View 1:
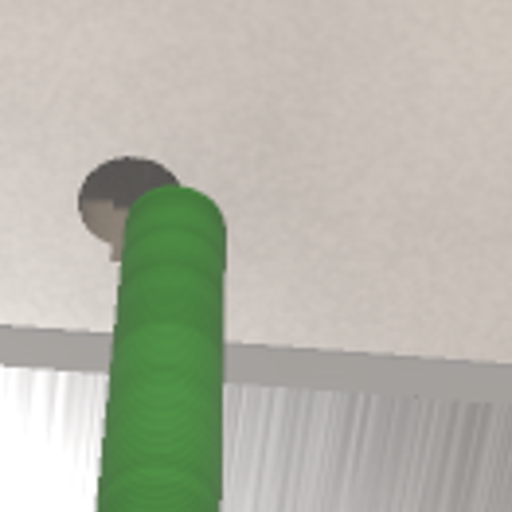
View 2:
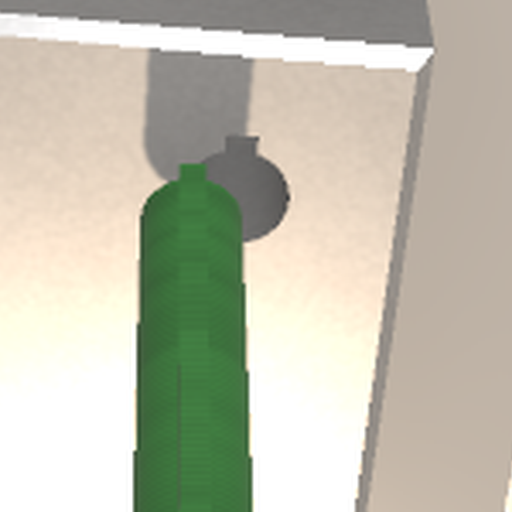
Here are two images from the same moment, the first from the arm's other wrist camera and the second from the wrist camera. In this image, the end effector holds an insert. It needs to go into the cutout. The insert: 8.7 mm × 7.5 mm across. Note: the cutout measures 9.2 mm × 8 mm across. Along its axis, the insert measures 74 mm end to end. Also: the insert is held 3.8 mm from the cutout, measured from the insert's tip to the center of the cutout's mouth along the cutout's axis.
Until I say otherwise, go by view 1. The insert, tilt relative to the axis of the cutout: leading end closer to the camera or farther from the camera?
farther
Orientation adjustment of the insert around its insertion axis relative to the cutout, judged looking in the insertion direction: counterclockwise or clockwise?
clockwise
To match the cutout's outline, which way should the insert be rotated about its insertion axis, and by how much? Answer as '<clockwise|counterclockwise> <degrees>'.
clockwise 4
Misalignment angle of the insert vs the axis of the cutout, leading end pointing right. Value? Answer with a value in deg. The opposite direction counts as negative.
1
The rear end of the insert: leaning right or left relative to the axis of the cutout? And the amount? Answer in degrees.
1° left
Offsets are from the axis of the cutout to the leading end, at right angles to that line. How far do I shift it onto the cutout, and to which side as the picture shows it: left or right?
3 mm to the left
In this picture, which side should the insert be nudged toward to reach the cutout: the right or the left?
It should be nudged toward the left.
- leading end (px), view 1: [175, 231]
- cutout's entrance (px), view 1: [131, 203]
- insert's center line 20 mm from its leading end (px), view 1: [166, 371]
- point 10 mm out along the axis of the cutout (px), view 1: [128, 275]
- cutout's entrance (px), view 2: [236, 197]
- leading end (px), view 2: [191, 221]
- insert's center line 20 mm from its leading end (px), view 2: [192, 389]
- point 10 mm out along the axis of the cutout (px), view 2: [235, 265]
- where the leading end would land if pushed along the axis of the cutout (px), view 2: [192, 196]
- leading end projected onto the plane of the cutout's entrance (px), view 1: [175, 204]
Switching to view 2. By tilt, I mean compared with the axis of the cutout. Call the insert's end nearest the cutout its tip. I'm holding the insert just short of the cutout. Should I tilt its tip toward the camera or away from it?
Away from the camera.
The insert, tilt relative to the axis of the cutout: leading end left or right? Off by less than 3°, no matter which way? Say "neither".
neither
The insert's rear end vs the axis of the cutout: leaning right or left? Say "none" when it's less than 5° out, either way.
none
